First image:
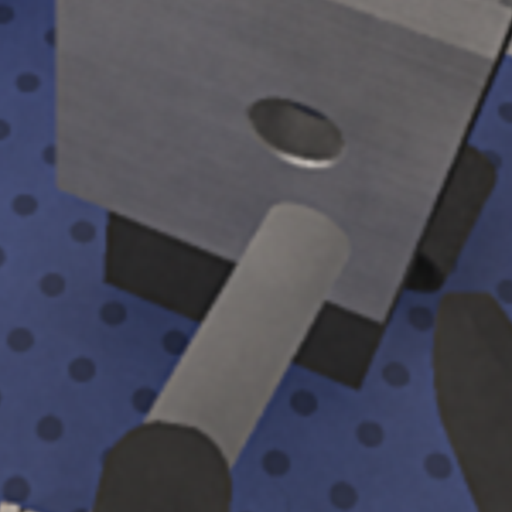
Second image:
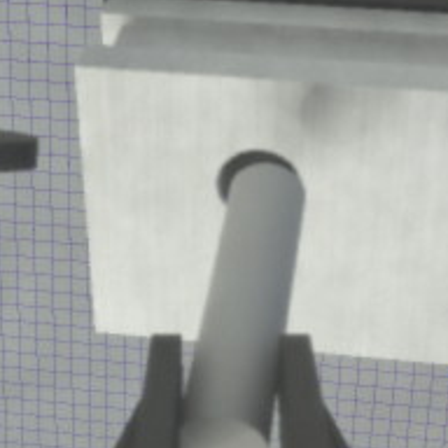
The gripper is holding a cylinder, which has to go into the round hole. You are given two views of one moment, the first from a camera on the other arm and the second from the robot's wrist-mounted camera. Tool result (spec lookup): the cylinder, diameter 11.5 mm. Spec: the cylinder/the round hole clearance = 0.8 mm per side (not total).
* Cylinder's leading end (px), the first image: (309, 233)
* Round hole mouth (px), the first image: (294, 133)
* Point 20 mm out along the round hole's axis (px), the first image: (237, 255)
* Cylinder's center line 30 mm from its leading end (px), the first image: (200, 422)
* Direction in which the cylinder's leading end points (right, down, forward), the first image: [0.51, -0.73, 0.45]
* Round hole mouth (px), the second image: (259, 186)
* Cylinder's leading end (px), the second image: (268, 193)
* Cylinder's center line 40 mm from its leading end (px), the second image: (231, 392)
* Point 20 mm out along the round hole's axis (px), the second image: (244, 261)
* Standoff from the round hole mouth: 0.0117 m
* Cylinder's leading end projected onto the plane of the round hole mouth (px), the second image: (276, 152)
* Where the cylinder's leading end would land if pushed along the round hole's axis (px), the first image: (340, 162)
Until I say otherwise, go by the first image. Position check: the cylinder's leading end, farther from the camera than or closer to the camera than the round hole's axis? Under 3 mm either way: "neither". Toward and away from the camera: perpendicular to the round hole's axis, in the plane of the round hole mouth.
neither
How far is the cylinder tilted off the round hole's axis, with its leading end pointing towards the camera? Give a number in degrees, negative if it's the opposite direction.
0
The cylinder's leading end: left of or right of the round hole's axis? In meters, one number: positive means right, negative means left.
0.0070
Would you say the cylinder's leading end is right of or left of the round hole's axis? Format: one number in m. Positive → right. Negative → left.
0.0070
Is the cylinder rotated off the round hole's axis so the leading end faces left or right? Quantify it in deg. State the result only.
Right, 5°
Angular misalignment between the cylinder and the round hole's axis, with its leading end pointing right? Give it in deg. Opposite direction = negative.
5
